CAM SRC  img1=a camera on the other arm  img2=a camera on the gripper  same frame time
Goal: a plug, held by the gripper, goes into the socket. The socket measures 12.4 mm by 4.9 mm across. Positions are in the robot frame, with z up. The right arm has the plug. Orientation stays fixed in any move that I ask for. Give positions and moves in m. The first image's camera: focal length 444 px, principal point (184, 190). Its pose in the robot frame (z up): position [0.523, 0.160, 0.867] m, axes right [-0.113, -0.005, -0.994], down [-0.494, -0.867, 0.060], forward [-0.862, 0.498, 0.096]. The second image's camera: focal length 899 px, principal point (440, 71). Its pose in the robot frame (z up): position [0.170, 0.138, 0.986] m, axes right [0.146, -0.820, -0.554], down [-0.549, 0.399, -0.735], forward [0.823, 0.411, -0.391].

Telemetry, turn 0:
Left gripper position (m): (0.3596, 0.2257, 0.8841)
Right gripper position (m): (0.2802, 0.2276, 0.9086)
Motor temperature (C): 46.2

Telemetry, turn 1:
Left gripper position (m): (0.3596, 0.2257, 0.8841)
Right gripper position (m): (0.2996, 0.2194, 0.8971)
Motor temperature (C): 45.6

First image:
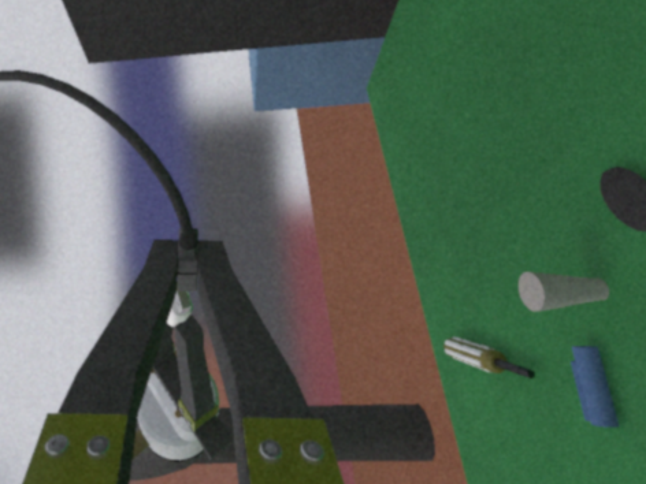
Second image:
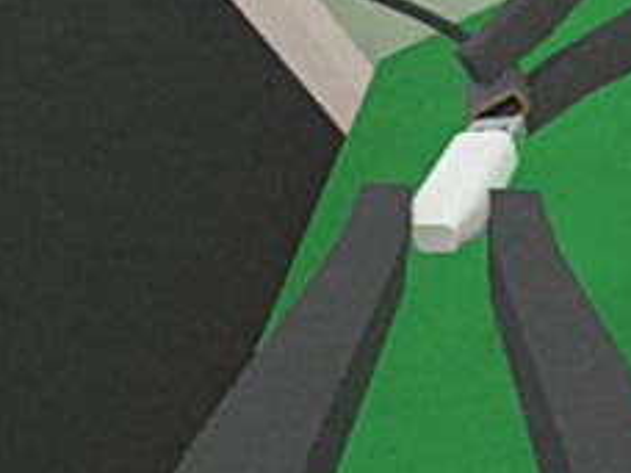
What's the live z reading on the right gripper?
0.8971 m

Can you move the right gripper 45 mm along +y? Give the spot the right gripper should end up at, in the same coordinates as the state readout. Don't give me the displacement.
(0.2996, 0.2644, 0.8971)

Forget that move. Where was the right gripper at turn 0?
(0.2802, 0.2276, 0.9086)

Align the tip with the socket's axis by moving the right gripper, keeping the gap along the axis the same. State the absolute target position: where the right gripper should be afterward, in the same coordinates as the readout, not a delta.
(0.2990, 0.2208, 0.8951)
